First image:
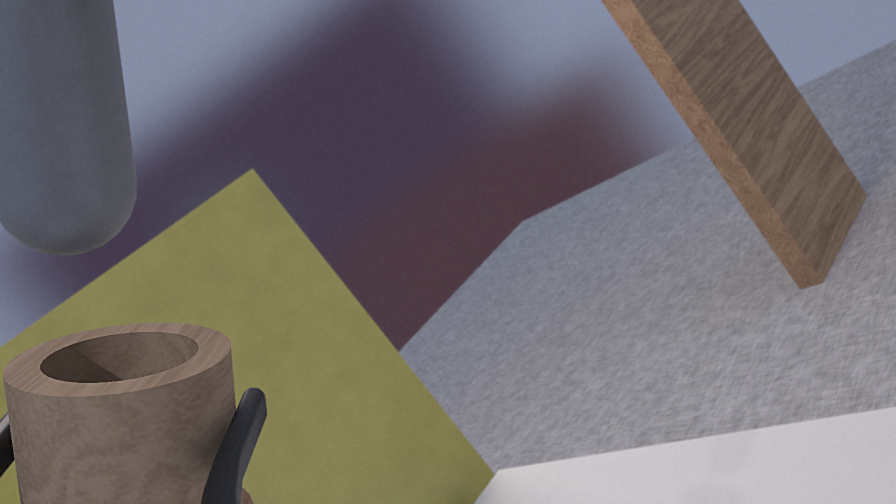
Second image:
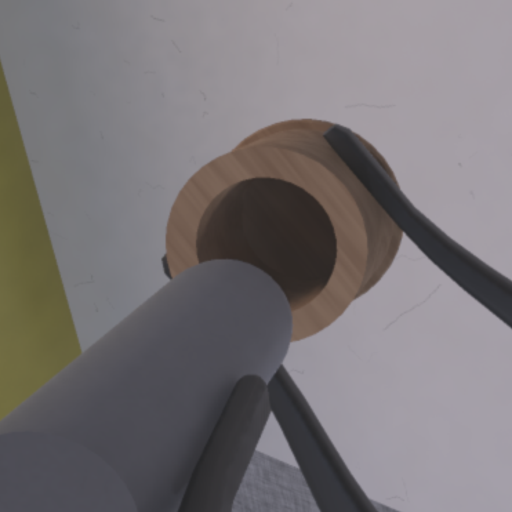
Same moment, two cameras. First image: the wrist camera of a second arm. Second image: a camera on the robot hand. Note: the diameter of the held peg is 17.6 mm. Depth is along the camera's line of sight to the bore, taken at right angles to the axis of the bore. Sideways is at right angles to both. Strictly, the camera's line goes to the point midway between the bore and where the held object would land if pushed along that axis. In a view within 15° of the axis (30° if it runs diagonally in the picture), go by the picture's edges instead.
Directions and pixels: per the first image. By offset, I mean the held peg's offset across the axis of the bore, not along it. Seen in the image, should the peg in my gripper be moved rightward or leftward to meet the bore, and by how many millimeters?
Rightward, 4.4 mm

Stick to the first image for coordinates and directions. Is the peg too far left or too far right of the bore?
left

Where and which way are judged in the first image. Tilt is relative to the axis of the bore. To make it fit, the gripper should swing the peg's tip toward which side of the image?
Left

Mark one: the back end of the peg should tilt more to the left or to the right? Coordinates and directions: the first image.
right

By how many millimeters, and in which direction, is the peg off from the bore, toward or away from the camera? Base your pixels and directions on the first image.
2.9 mm toward the camera

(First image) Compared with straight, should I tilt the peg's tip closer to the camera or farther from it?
Closer to the camera.

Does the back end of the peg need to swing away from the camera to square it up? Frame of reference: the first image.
Yes
